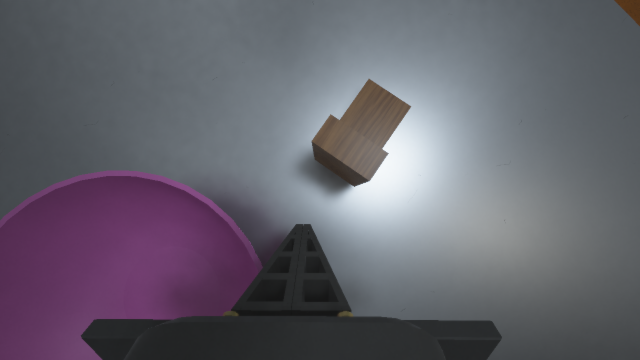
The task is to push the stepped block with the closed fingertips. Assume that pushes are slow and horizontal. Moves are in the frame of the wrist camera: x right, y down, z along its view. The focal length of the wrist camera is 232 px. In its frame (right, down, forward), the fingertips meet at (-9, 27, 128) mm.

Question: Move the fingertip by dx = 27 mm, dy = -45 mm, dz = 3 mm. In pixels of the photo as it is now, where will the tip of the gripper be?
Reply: (351, 148)

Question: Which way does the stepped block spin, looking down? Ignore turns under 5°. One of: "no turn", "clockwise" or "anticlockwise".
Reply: no turn

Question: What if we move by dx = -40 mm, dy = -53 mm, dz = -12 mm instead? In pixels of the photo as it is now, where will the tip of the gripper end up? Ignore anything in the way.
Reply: (221, 128)

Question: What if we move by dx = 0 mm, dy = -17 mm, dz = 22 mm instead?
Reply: (305, 195)
